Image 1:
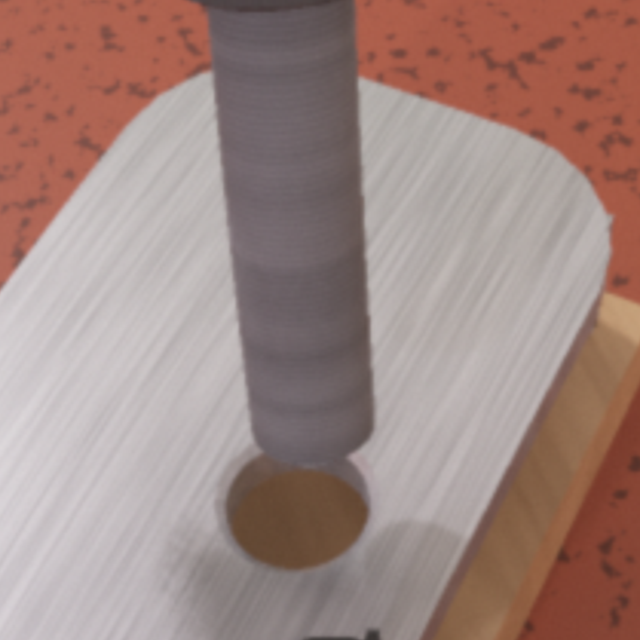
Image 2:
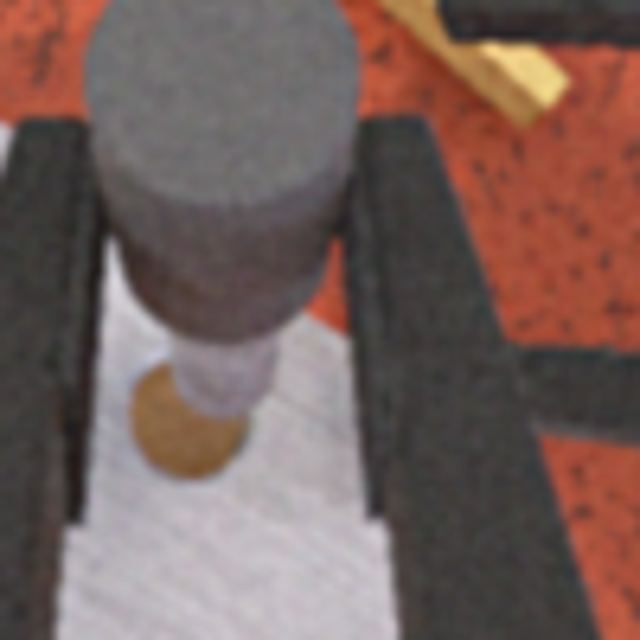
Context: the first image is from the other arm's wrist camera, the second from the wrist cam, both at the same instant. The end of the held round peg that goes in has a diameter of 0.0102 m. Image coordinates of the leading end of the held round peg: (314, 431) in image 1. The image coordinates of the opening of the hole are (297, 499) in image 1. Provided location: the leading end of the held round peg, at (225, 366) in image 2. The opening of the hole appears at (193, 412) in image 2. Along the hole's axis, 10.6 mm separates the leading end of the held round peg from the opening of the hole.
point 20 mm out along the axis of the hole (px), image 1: (278, 365)
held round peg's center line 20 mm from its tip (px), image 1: (296, 223)
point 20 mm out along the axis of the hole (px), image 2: (254, 366)
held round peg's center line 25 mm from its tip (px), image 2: (224, 296)
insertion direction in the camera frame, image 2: [-0.33, 0.39, 0.86]
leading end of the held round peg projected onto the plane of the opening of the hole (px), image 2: (194, 391)
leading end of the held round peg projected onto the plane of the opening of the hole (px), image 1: (322, 499)

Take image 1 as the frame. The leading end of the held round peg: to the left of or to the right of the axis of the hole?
right

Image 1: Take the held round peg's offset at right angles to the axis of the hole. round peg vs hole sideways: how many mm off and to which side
2.2 mm, right

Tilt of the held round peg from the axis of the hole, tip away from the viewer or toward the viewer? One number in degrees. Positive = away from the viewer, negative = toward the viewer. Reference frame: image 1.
-17

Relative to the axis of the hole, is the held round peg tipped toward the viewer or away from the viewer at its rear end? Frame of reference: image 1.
away

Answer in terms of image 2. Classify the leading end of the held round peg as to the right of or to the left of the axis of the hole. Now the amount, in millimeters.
0.0 mm
